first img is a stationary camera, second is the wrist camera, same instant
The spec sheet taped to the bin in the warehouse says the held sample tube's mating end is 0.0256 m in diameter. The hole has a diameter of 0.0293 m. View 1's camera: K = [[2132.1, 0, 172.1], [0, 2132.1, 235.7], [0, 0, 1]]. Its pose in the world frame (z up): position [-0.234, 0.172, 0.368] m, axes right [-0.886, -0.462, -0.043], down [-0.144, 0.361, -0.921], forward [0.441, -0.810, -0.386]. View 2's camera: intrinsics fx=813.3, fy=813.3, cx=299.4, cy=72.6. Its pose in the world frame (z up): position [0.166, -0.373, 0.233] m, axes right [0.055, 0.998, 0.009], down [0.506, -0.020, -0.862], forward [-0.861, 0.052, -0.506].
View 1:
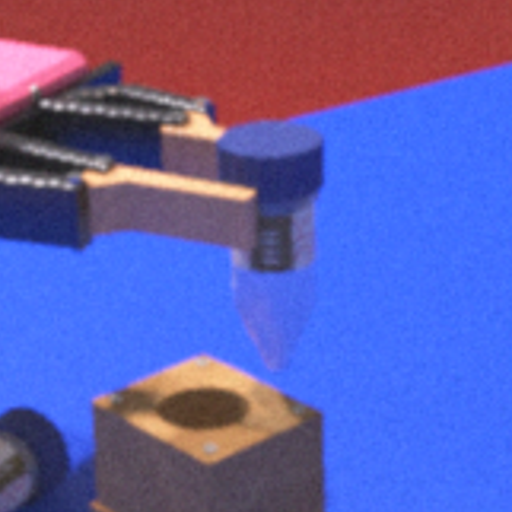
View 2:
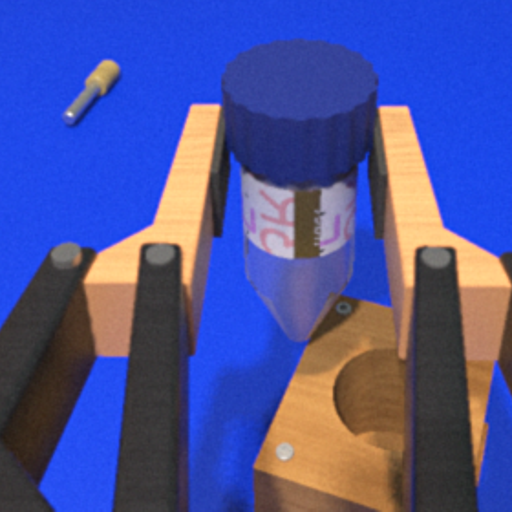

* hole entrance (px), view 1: (203, 408)
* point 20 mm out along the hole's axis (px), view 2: (398, 338)
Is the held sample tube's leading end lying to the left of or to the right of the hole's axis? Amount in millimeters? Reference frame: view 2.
24.0 mm left
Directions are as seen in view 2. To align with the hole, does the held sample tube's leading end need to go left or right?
right
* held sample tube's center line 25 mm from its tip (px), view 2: (299, 258)
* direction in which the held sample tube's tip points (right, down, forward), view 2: [0.00, 0.86, 0.51]
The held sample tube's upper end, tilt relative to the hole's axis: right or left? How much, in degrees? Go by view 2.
0°
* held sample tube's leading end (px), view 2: (298, 331)
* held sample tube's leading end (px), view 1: (277, 366)
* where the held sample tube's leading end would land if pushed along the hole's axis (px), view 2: (298, 350)
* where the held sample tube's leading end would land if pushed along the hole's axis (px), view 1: (278, 386)
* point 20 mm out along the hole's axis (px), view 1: (201, 349)
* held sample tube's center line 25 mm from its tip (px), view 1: (275, 293)
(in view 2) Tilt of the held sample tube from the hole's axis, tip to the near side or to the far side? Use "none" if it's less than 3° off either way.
none
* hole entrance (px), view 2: (393, 396)
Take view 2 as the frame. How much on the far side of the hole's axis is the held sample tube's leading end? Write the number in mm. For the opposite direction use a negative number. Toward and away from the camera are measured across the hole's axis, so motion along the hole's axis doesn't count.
11.4
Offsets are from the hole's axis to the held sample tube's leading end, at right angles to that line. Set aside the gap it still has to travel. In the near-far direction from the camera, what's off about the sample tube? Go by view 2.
It's too far from the camera.
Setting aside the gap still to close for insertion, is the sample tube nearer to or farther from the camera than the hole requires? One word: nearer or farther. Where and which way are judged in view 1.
farther
